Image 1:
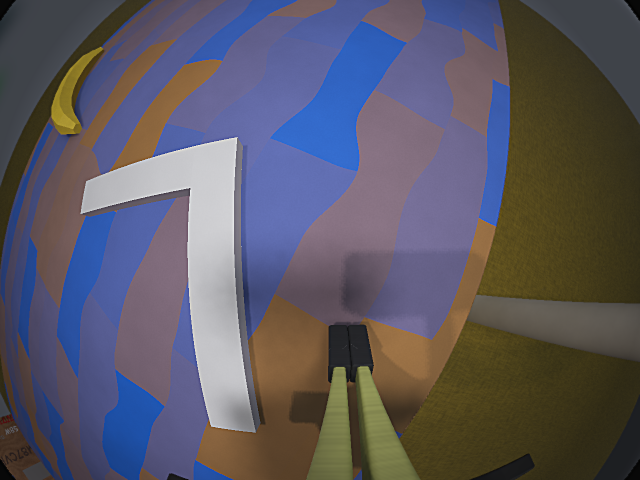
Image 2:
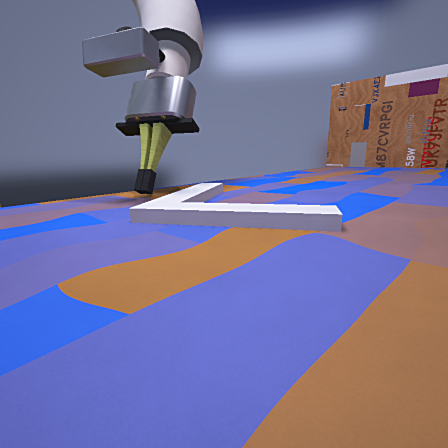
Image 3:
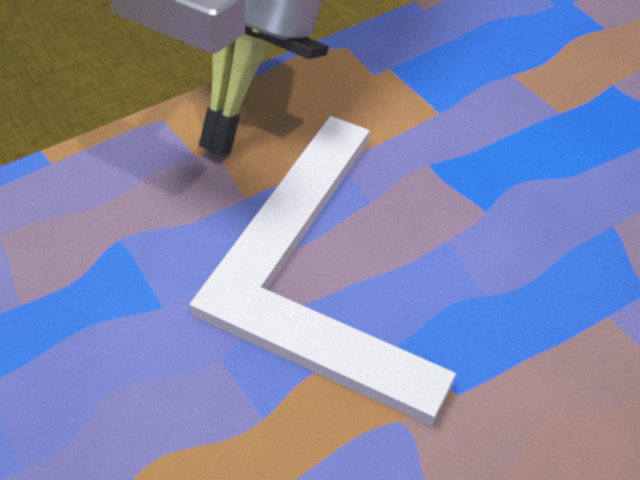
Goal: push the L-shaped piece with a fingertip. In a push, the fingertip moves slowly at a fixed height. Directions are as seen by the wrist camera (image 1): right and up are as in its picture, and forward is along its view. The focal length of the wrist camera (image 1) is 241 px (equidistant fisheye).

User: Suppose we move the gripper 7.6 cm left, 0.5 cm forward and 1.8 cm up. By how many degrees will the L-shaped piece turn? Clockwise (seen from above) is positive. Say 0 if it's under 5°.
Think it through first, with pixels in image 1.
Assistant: The push goes from [346, 333] to [200, 290].
In image 1, it goes mostly left.
The center of mass is at [171, 238].
The push's line passes below the center of mass.
Pushing left, below the center of mass, turns it clockwise.
Answer: 10
